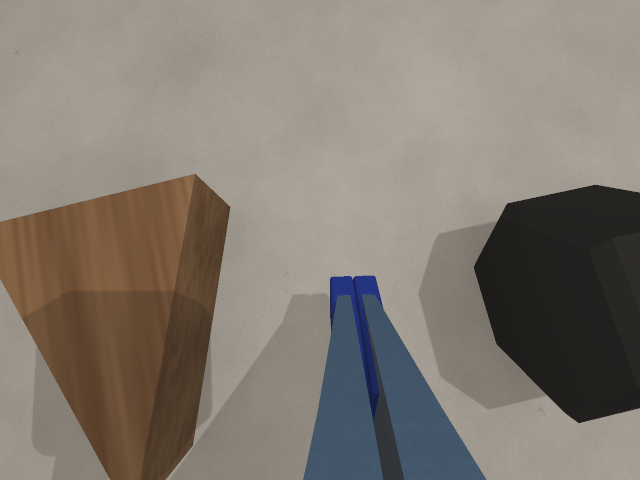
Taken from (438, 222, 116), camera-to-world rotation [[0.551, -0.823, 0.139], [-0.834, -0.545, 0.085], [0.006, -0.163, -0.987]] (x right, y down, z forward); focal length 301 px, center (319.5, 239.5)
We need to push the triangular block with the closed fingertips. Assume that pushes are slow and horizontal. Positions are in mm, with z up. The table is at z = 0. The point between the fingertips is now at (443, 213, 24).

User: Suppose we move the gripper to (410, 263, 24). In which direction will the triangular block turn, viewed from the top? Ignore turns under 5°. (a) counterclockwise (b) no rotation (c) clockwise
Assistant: b

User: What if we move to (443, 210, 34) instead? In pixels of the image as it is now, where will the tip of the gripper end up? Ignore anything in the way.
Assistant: (363, 300)
